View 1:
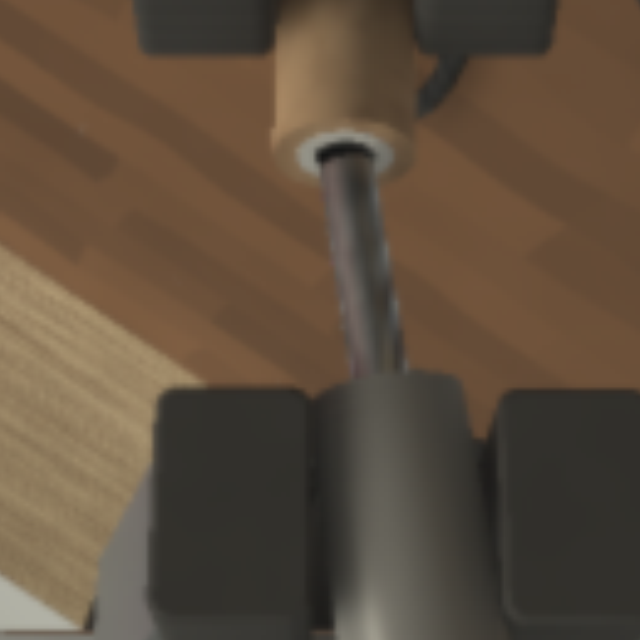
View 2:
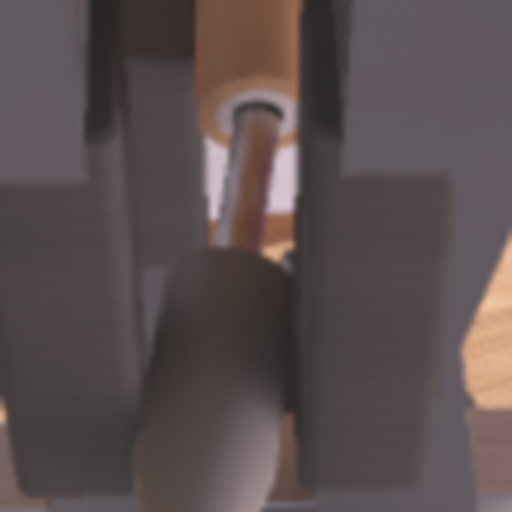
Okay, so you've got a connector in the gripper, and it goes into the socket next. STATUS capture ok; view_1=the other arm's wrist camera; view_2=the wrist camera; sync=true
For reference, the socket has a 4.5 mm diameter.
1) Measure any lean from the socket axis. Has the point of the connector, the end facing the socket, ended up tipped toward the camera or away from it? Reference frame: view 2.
Away from it

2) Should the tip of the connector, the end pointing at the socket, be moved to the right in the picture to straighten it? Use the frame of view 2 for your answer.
No

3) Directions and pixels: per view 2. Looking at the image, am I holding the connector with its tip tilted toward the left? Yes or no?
No

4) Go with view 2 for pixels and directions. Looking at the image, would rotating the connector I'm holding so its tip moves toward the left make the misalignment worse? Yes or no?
No
